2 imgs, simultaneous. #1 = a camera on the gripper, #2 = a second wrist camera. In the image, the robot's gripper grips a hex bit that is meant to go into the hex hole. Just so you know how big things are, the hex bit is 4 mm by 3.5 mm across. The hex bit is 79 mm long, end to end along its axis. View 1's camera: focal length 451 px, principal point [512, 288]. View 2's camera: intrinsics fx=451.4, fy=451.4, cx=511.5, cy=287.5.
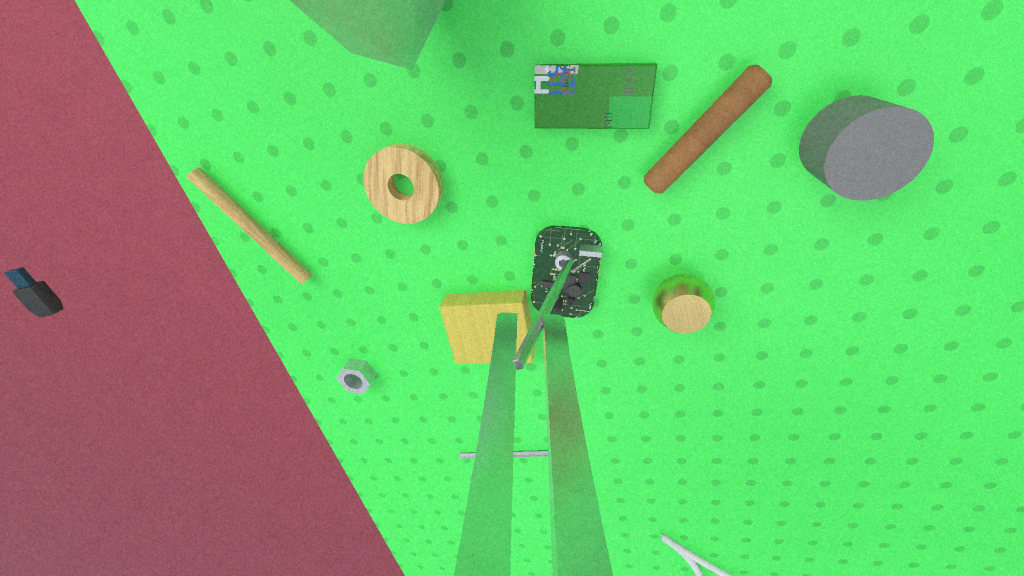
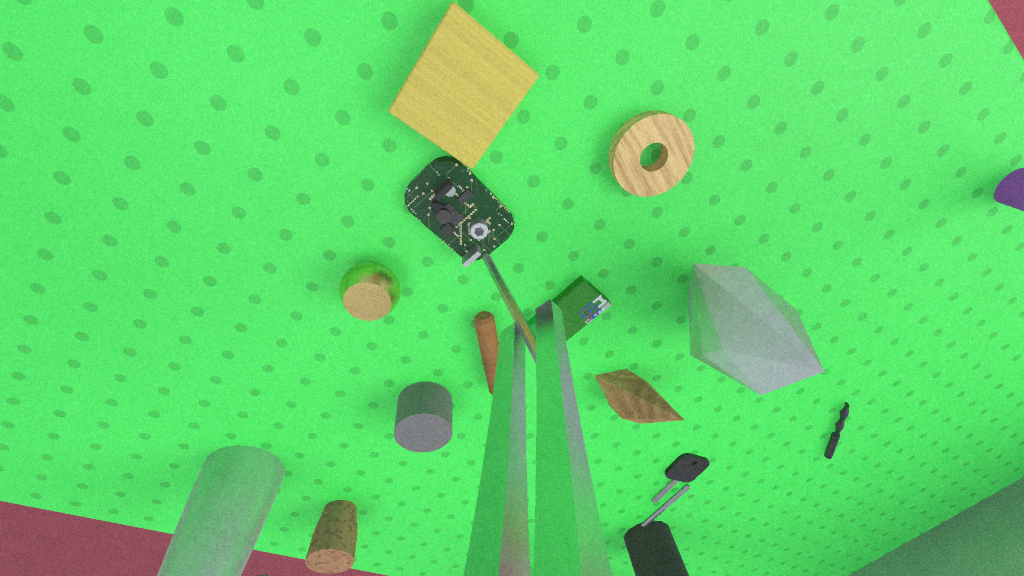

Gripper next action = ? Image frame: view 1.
Tilt the hex bit's back end 9 degrees right and 4 degrees away from the camera, pivoting on its tip. Move the hex bit 0.0028 m left and 0.0068 m away from the camera. Then guide it straight in.
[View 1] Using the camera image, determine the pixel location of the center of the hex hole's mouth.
[563, 263]
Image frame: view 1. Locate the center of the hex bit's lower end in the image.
[569, 263]
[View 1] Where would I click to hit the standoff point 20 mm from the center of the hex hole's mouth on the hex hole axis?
[560, 284]
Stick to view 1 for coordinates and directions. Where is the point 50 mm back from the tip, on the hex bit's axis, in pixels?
[541, 317]
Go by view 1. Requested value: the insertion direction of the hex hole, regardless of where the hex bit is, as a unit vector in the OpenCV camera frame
[0.16, -0.51, 0.84]
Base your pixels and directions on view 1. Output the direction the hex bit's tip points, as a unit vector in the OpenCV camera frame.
[0.30, -0.43, 0.85]
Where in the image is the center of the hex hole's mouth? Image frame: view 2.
[479, 231]
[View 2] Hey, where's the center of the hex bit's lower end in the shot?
[486, 257]
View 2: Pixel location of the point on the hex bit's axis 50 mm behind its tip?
[518, 317]
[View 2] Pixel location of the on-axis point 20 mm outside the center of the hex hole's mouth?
[481, 252]
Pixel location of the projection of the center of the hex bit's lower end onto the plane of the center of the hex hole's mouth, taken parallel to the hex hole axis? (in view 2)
[484, 245]
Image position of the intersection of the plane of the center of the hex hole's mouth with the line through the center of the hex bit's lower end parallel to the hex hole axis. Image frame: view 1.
[571, 251]
